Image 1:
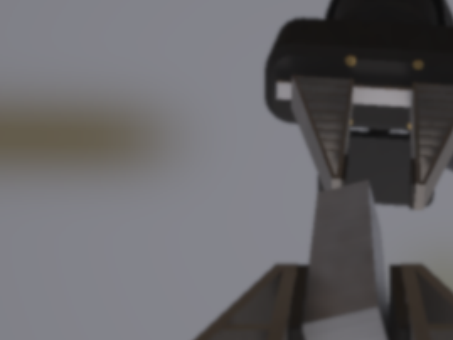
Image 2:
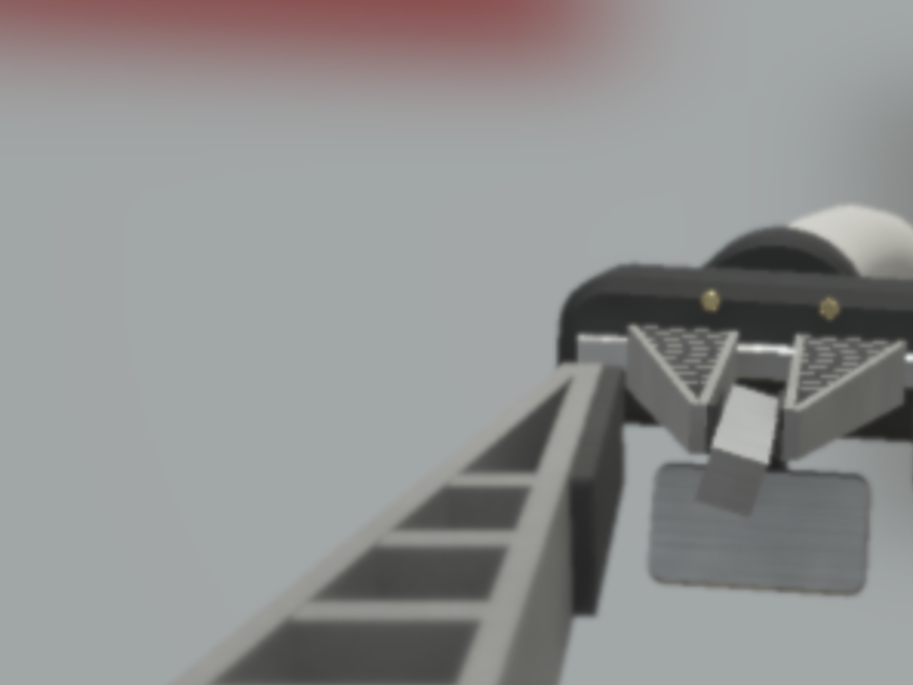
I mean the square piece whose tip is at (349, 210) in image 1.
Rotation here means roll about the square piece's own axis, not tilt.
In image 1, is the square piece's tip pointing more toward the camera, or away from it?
away
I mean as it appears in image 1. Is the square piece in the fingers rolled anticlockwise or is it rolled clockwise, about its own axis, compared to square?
anticlockwise
